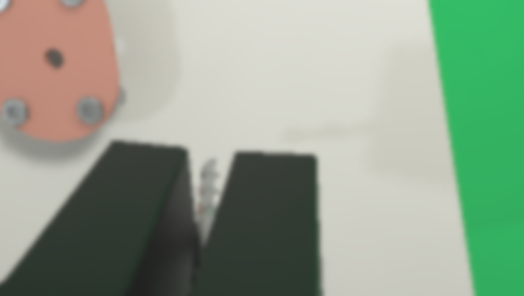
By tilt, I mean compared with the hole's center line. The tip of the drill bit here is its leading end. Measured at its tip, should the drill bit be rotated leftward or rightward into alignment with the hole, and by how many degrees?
Rightward, 10°

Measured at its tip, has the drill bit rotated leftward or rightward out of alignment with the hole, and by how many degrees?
Leftward, 10°

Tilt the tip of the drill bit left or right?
Right

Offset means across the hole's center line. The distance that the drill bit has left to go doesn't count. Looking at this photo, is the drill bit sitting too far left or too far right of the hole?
It's sitting too far right.

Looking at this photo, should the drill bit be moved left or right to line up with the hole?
It should be moved left.

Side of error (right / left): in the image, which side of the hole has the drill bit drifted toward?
Right

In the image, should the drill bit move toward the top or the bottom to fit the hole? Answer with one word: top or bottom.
top

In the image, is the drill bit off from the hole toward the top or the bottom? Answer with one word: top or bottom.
bottom

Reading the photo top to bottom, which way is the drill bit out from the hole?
Toward the bottom
